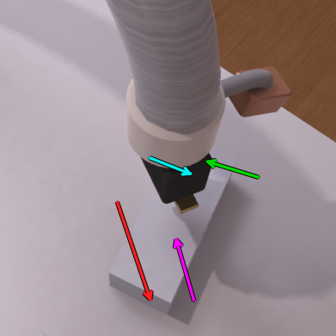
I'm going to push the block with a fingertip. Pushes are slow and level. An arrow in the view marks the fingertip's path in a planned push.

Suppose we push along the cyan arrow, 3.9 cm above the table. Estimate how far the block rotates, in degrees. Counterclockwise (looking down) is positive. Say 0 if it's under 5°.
-18
